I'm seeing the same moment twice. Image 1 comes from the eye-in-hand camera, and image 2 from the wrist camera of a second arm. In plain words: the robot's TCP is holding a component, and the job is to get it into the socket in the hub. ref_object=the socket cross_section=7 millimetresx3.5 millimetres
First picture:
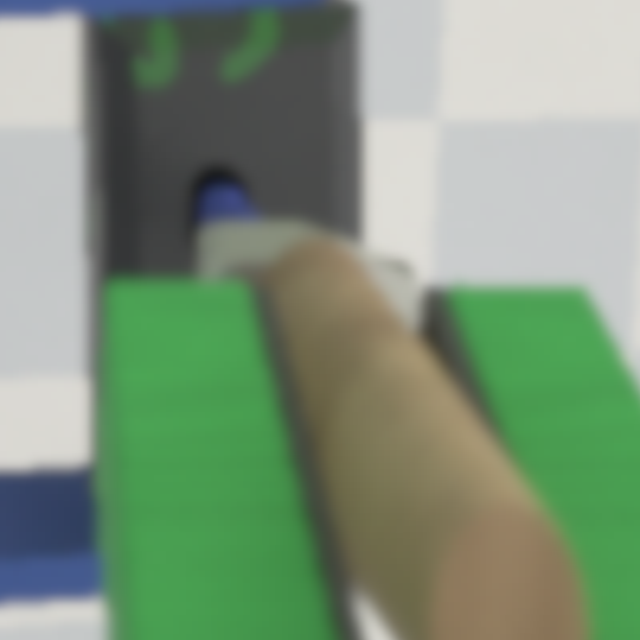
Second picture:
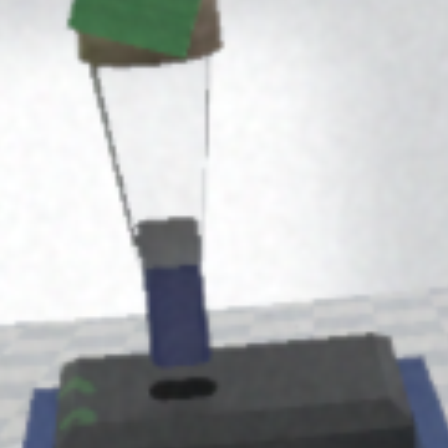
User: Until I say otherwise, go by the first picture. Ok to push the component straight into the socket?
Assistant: Yes. It's lined up and straight, so slide it straight in.
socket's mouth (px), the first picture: [218, 218]
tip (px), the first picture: [222, 234]
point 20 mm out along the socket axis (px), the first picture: [267, 289]
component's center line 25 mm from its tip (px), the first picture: [289, 329]
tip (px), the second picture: [181, 359]
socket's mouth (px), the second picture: [182, 388]
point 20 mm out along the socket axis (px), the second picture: [164, 215]
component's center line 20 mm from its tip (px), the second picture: [162, 180]
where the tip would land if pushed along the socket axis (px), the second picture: [184, 389]
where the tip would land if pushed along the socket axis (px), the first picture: [213, 222]
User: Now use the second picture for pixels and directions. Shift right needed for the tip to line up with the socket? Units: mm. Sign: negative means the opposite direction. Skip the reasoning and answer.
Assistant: 0
